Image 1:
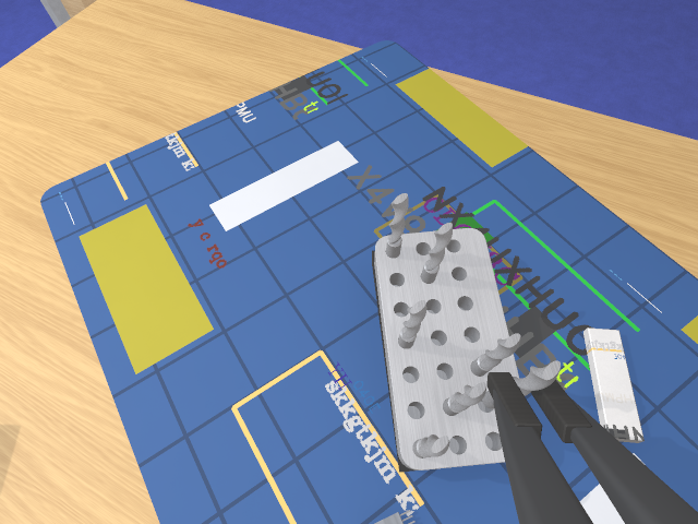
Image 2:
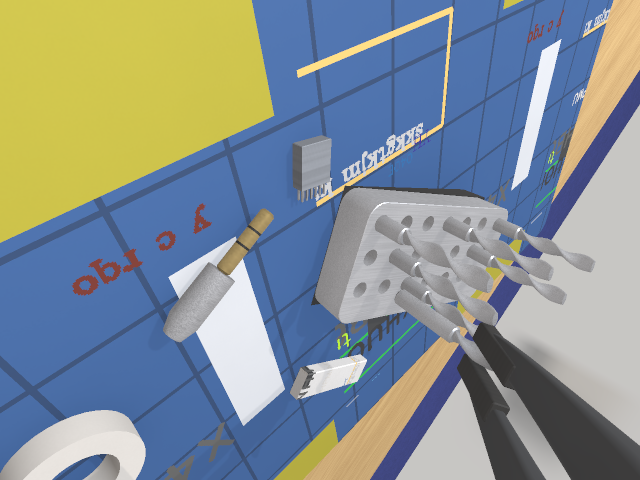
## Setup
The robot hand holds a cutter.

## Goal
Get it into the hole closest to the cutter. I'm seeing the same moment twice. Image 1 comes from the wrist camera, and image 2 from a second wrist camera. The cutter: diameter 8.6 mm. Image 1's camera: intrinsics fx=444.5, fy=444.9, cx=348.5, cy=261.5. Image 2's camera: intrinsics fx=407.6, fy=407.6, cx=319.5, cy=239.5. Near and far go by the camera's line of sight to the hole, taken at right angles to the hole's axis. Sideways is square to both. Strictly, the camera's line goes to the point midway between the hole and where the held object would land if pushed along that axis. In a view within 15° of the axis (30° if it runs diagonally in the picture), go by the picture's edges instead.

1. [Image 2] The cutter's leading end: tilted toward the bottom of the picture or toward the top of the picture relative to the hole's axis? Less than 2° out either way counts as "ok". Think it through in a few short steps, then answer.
Leading end at x=399, y=295
30 mm back along its center line: x=445, y=328
If it were straight, that would be at x=445, y=328
The difference has a component of 0.0 px toward the bottom of the picture
At about 2.13 px/mm, that's 0.0 / 2.13 = 0.0 mm
Its back end leans asin(0.0 / 30) = 0° that way
Answer: ok

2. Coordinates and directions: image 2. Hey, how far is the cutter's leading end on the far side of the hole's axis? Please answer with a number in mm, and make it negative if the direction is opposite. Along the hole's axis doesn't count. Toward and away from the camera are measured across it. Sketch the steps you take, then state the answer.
Image 2: leading end at x=399, y=295, hole at x=384, y=286
Image 1: leading end at x=490, y=400, hole at x=486, y=403
Let g be the gap along the axis, d the offset away from image 2's camera, and s the offset downward in image 2
s ≈ -0.7 mm
In image 2 it looks 9.1 mm out along the axis: 0.84 g + 0.55 d = 9.1
In image 1 it looks -0.6 mm across the axis (down is positive): -0.69 d + 0.72 s = -0.6
Solving: g = 10.7 mm, d = 0.1 mm
Answer: +0.1
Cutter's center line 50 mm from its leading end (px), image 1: x=523, y=384
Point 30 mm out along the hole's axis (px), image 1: x=502, y=395
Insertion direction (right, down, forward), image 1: [0.03, 0.41, 0.91]
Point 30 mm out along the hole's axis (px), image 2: x=426, y=317
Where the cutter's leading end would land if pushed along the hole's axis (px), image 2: x=385, y=285
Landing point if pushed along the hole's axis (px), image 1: x=485, y=402
